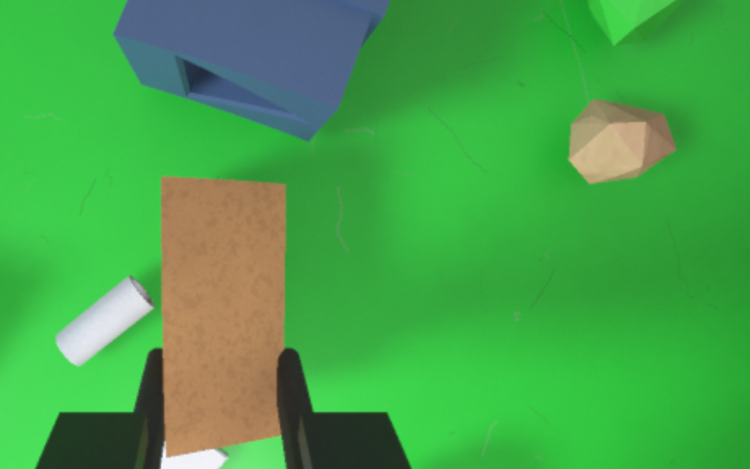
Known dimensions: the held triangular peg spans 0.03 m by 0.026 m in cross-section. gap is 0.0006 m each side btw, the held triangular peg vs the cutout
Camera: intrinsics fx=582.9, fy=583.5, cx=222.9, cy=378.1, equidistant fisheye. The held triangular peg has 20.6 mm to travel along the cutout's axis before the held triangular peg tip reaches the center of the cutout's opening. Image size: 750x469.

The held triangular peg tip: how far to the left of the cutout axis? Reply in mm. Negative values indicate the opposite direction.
-3.5
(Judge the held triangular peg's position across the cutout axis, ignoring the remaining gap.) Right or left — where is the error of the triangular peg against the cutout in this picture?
Right
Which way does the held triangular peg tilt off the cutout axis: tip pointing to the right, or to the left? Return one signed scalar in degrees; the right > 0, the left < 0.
-20
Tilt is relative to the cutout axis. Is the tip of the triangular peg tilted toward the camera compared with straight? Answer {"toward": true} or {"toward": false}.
{"toward": false}
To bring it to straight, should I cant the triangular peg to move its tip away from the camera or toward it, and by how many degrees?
Tip toward the camera, 2°
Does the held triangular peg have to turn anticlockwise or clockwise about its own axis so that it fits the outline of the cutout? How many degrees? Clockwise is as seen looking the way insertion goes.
0°
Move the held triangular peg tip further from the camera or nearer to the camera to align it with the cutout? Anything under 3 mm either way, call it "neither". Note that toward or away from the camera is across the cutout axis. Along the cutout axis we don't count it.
neither
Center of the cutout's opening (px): (224, 92)
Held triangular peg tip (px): (207, 183)
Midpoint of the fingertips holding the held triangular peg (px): (223, 372)
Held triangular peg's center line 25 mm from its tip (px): (207, 295)
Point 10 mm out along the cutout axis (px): (208, 133)
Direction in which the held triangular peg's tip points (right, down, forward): [0.00, -0.97, -0.23]
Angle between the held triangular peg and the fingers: 74°
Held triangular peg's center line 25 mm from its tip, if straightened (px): (169, 288)
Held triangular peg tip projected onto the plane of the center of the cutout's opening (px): (238, 99)
